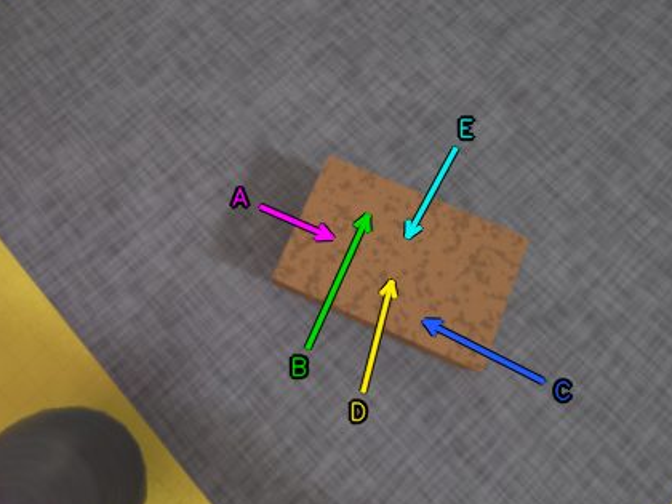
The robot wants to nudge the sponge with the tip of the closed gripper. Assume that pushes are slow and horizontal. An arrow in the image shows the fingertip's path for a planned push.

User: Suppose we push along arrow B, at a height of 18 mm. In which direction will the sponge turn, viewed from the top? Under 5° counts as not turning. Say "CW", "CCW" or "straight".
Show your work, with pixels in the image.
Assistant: The push goes from (308, 347) to (367, 216).
In the image, it goes mostly up.
The center of mass is at (395, 263).
The push's line passes left of the center of mass.
Pushing up, left of the center of mass, turns it clockwise.
Answer: CW
